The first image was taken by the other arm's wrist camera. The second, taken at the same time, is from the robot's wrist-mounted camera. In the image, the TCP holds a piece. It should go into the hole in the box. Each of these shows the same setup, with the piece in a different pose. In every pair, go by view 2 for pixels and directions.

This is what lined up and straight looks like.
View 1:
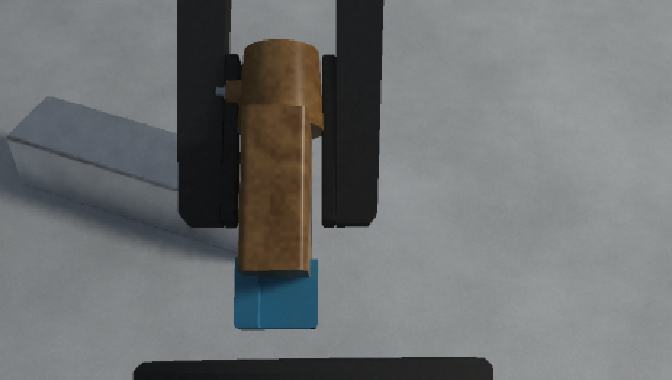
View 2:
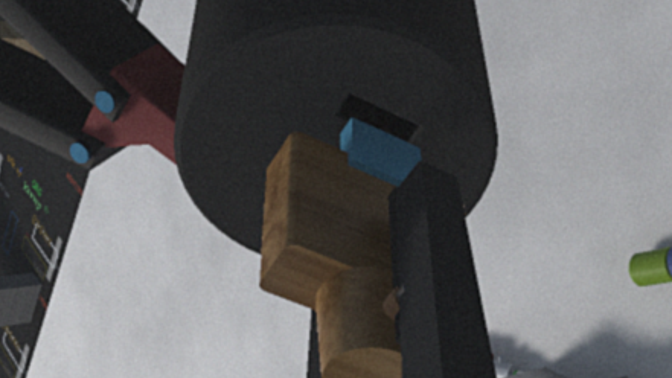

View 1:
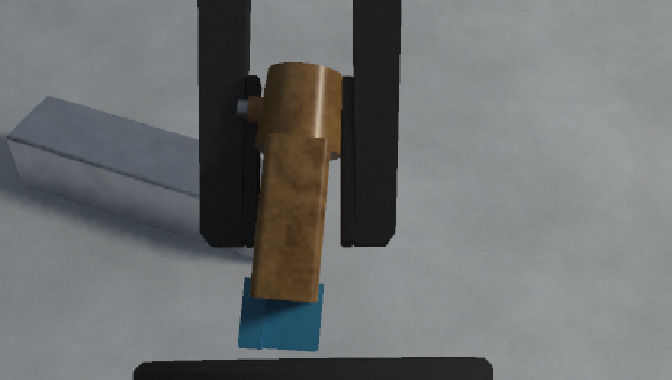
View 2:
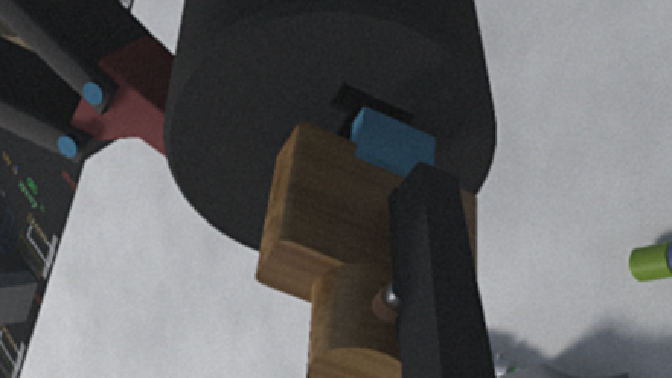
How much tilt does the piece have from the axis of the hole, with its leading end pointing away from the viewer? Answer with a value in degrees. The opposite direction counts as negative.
-2.4
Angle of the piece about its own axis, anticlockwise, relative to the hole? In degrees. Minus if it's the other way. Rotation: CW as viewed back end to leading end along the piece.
3.1
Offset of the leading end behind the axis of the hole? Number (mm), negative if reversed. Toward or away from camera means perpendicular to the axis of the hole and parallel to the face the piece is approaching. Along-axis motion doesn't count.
2.0
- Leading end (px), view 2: (381, 146)

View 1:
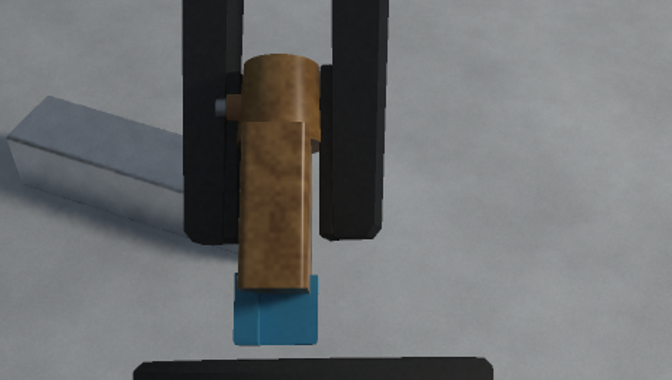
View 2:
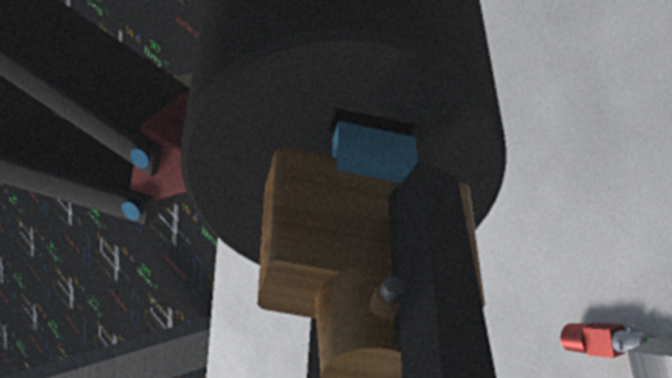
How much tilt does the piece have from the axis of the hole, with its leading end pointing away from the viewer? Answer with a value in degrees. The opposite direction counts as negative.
0.0
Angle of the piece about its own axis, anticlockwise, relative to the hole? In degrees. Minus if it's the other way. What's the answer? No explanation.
0.0
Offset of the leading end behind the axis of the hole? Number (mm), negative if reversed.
0.0
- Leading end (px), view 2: (366, 158)

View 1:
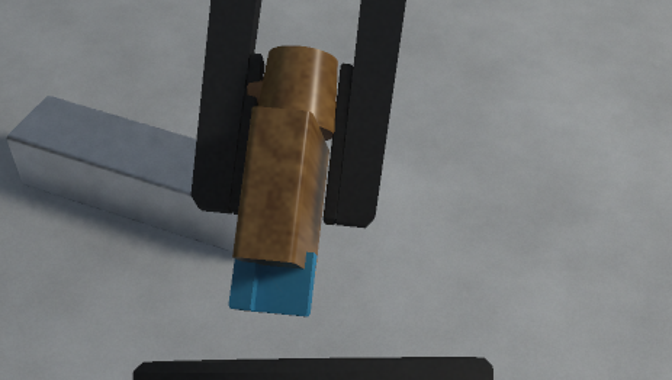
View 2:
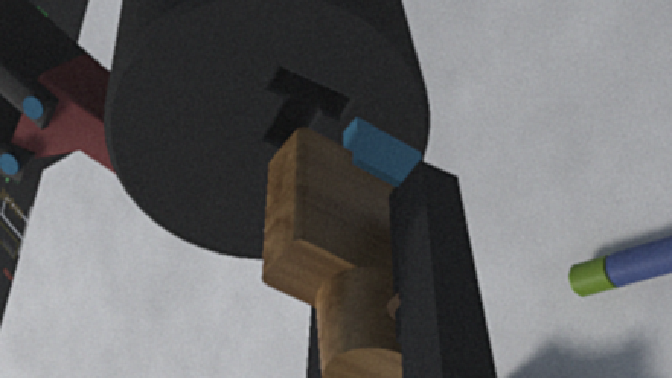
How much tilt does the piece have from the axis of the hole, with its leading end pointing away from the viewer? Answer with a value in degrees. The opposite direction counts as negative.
-4.3
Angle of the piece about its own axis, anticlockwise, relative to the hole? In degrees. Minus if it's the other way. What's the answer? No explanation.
-5.3
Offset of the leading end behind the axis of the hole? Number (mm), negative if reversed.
5.1
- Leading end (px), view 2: (365, 158)

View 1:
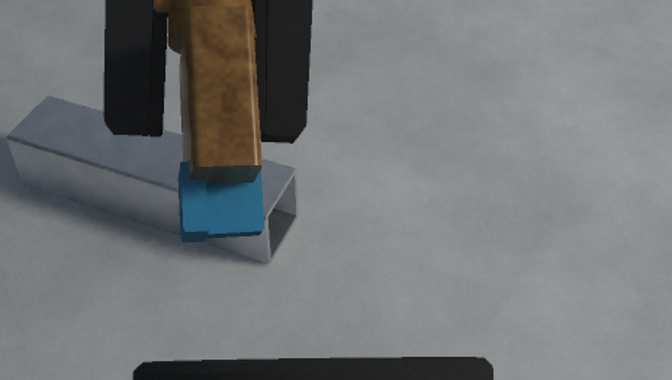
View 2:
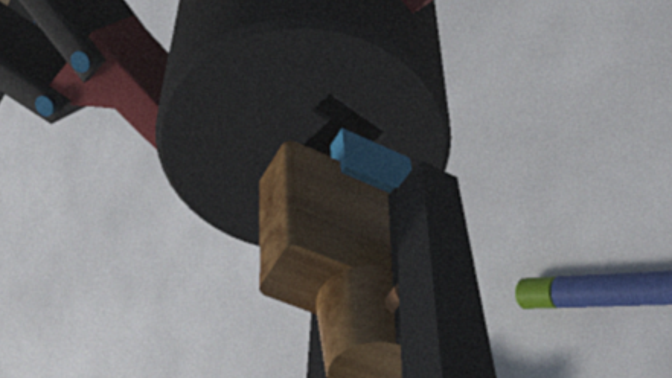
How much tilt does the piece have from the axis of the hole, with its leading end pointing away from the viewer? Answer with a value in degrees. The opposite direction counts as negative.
3.6
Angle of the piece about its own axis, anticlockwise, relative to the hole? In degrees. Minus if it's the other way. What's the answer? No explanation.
11.4
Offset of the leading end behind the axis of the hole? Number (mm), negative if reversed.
-8.4
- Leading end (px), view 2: (356, 169)

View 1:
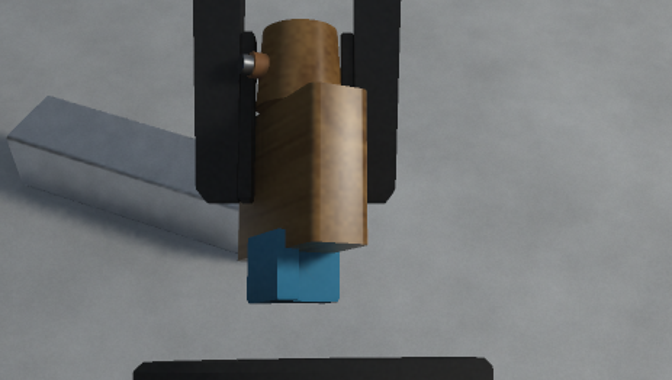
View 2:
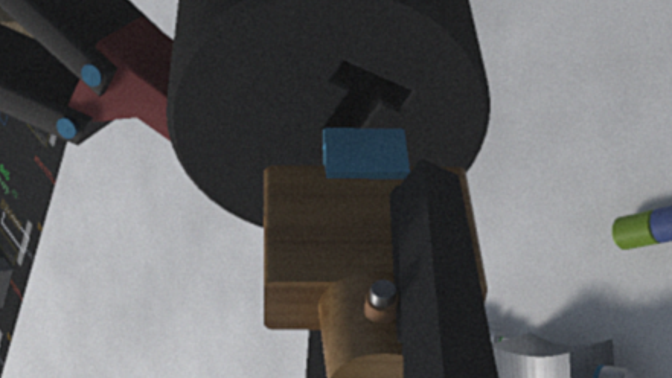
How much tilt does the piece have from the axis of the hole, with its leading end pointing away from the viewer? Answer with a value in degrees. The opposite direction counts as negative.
0.0
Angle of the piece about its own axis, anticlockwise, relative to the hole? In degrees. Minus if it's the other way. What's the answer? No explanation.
26.6
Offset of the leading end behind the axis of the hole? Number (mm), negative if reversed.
3.5
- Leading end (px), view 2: (361, 157)
